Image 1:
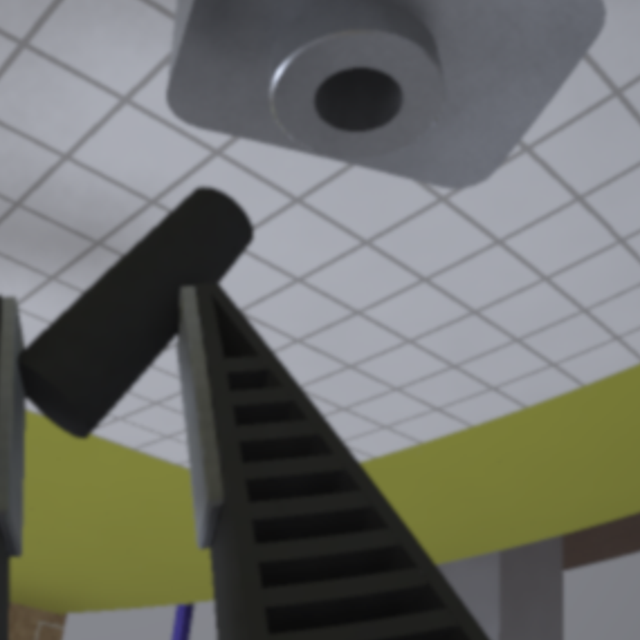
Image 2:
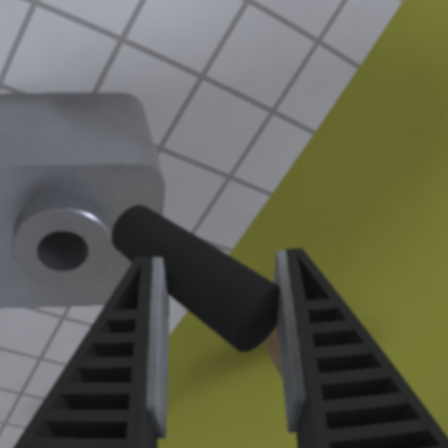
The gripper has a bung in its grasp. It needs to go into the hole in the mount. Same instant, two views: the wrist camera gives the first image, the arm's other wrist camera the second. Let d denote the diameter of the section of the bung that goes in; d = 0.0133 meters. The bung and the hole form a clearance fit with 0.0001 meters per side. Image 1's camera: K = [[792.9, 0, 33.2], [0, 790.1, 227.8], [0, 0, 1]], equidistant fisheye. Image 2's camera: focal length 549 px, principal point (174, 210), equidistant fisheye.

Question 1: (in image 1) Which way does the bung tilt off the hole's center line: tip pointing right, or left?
right

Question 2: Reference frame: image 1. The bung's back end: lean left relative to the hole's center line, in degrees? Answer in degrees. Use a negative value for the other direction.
31

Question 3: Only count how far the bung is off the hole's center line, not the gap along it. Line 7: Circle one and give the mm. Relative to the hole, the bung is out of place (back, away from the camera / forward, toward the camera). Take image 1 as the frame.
Back, away from the camera, 10.6 mm

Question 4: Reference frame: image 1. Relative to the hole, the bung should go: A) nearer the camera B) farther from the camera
A

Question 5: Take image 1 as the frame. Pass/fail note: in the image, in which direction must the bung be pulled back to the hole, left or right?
Right

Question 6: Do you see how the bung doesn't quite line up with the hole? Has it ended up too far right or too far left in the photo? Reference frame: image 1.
It's ended up too far left.
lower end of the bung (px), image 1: (221, 217)
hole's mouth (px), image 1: (358, 101)
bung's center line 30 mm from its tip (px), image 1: (91, 356)
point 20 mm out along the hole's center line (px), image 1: (368, 208)
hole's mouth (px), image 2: (62, 251)
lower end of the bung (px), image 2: (132, 228)
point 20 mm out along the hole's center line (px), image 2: (63, 305)
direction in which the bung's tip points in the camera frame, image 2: [-0.66, -0.42, 0.63]
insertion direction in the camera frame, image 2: [-0.17, -0.57, 0.81]
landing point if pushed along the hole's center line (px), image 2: (126, 195)
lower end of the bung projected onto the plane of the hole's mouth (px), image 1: (225, 149)

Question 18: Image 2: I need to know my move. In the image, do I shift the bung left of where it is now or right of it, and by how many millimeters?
Left of it, 17.2 mm
